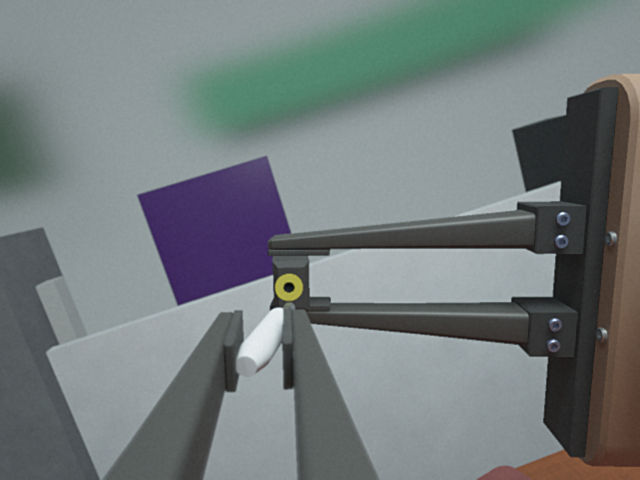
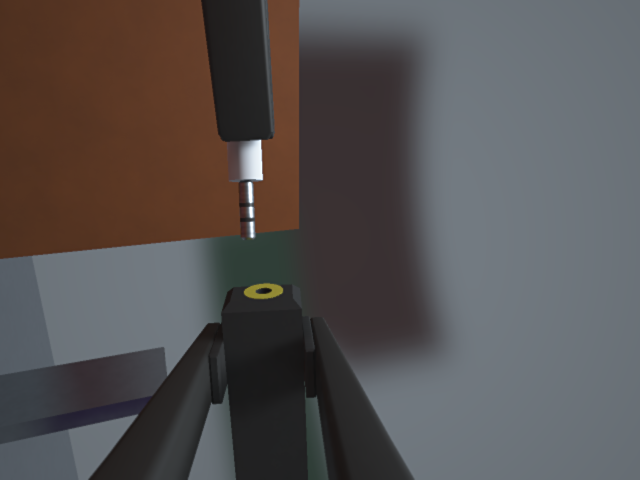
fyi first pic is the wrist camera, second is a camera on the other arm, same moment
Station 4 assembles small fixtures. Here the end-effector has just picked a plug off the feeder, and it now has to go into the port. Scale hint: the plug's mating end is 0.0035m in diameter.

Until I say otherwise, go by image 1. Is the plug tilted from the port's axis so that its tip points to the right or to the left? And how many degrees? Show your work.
Tip at (290, 307)
30 mm back along its center line: (264, 341)
If it were straight, that would be at (291, 342)
The difference has a component of 27.0 px to the left
At about 3.85 px/mm, that's 27.0 / 3.85 = 7.0 mm
Its rear end leans asin(7.0 / 30) = 13° that way, so its tip points to the right
Answer: 13° right
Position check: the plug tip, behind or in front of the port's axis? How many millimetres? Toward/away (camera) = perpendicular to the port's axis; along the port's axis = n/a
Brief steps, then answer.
Image 1: tip at (290, 307), port at (289, 287)
Image 2: tip at (248, 239), port at (263, 291)
Let g be the gap along the axis, d the offset away from image 1's camera, and s the offset to the right in image 1
s ≈ 0.1 mm
In image 1 it looks 6.4 mm out along the axis: 0.26 g + 0.96 d = 6.4
In image 2 it looks 12.5 mm out along the axis: 0.93 g + 0.02 d - 0.38 s = 12.5
Solving: g = 13.4 mm, d = 3.0 mm
Answer: 3.0 mm behind
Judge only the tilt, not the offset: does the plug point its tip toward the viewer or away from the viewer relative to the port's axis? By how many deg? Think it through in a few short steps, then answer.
Tip at (290, 307)
30 mm back along its center line: (264, 341)
If it were straight, that would be at (291, 342)
The difference has a component of 0.9 px toward the viewer
At about 3.64 px/mm, that's 0.9 / 3.64 = 0.2 mm
Its rear end leans asin(0.2 / 30) = 0° that way
Answer: 0°
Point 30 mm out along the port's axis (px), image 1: (290, 314)
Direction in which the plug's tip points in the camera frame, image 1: [0.16, -0.16, 0.97]
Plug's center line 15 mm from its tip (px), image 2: (245, 176)
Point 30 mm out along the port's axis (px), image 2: (256, 169)
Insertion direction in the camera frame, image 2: [0.02, 0.96, 0.28]
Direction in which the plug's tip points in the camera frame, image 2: [0.04, 1.00, 0.05]
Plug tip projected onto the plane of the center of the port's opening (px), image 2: (251, 291)
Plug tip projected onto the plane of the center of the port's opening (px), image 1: (289, 295)
